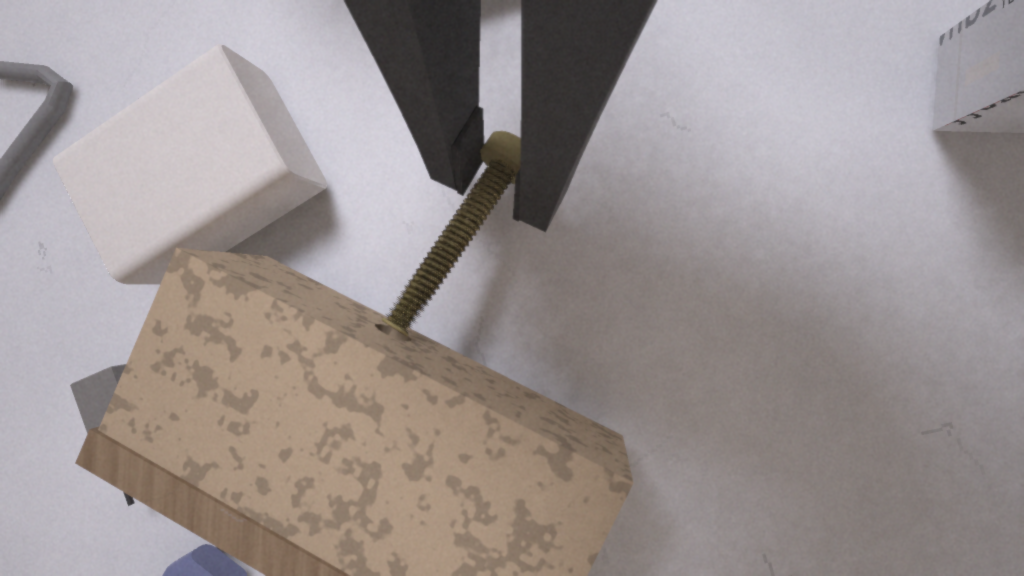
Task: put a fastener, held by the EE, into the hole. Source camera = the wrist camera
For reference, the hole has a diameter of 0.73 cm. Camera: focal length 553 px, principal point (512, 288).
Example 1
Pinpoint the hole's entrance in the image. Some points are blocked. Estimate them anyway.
(393, 332)

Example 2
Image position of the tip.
(394, 328)

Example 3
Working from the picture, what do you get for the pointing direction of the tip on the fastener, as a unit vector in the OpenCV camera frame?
[-0.53, 0.83, -0.19]

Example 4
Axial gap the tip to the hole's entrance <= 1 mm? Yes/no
yes

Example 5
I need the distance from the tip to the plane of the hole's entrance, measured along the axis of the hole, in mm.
1 mm

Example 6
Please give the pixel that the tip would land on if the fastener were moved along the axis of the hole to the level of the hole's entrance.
(392, 332)

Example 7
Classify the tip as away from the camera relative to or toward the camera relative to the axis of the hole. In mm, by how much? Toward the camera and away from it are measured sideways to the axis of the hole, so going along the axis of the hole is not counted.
toward, 1 mm

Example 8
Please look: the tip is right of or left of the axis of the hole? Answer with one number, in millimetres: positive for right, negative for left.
0

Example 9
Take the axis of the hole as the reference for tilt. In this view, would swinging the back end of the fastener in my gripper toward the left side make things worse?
No

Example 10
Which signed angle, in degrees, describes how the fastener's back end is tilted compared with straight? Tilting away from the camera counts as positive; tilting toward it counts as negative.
+13°
